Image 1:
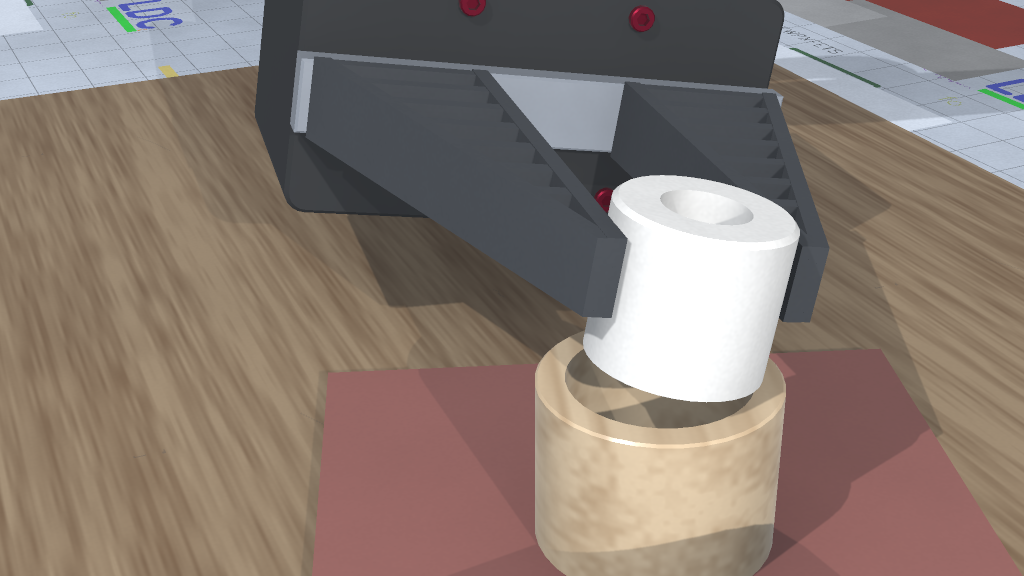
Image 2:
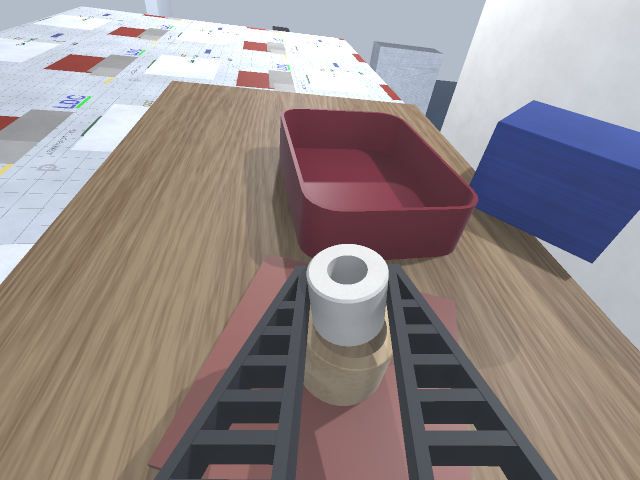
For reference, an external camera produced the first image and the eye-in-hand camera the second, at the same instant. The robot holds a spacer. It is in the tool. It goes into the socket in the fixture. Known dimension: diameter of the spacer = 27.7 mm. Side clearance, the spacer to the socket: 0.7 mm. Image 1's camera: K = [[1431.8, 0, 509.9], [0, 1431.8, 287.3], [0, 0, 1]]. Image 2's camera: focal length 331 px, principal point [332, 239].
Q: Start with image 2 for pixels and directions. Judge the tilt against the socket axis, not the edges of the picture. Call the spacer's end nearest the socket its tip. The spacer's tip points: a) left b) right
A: b
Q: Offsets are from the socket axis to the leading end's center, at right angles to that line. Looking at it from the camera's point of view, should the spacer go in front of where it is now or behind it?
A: front
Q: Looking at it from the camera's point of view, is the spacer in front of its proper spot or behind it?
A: behind
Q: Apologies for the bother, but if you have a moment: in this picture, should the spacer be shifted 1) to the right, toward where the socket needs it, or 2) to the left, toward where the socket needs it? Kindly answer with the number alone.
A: 1
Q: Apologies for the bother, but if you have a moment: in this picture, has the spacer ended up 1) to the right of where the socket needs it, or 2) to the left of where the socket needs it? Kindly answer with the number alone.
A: 2
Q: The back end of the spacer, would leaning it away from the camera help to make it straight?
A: Yes
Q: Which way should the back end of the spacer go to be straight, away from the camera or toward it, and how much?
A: Away from the camera, 3 degrees.
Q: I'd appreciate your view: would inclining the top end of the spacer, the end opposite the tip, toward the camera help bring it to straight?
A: No
